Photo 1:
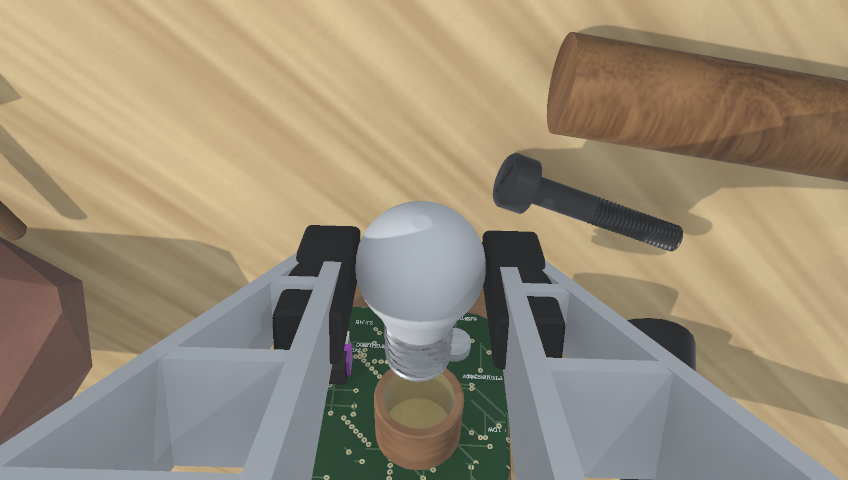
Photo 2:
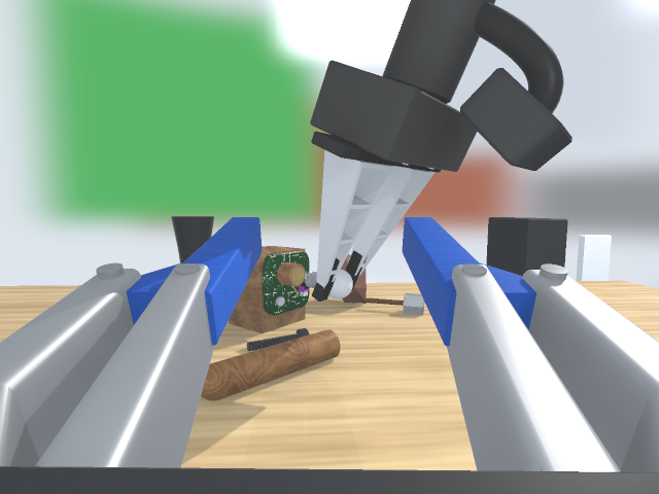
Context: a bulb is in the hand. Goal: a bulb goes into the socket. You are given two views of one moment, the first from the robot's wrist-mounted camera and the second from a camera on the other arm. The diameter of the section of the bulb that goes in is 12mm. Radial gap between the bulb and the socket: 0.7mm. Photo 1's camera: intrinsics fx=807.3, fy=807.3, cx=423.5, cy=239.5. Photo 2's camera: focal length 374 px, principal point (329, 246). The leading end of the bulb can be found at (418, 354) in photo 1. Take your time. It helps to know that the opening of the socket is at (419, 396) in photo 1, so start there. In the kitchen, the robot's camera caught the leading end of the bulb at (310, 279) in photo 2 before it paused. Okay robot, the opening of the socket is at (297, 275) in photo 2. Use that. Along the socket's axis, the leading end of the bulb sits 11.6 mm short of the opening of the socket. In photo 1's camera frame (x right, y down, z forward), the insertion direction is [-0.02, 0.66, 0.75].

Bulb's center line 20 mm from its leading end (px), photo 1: (420, 285)
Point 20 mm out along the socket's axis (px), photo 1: (421, 335)
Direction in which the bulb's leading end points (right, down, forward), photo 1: [-0.02, 0.66, 0.75]
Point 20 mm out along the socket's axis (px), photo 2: (318, 278)
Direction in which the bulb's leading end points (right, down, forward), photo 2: [-0.79, -0.07, 0.61]
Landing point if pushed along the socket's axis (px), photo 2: (298, 277)
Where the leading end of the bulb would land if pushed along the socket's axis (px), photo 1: (416, 388)
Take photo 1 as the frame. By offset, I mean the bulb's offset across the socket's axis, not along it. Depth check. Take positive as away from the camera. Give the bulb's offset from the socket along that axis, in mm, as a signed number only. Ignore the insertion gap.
+1.7
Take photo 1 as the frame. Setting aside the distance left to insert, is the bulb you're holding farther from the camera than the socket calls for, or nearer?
Farther
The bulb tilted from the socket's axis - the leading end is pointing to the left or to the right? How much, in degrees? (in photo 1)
0°
